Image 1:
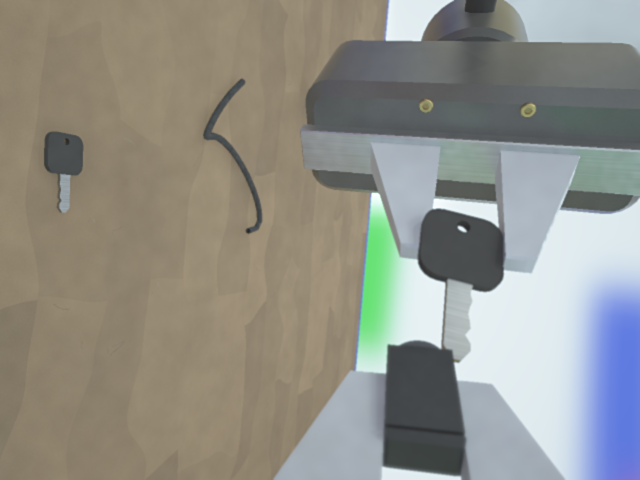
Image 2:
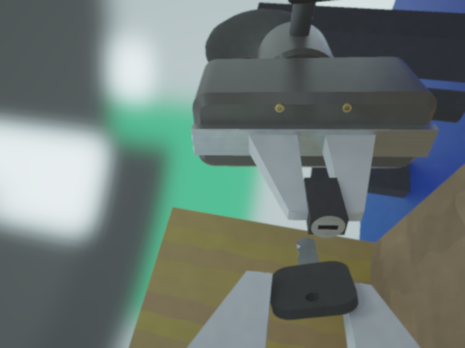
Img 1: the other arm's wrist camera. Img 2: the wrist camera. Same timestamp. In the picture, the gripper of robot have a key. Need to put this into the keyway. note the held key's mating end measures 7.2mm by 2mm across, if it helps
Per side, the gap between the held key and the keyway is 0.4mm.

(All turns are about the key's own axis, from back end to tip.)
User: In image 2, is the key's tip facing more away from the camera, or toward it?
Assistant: Away
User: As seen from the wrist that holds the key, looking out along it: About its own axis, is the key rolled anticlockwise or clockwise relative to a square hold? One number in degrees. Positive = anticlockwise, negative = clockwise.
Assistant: 15
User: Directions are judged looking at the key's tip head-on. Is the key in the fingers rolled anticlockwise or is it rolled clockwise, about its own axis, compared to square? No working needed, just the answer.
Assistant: Clockwise
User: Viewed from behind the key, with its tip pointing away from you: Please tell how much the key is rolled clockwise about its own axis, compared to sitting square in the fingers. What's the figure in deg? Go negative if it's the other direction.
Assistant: -15
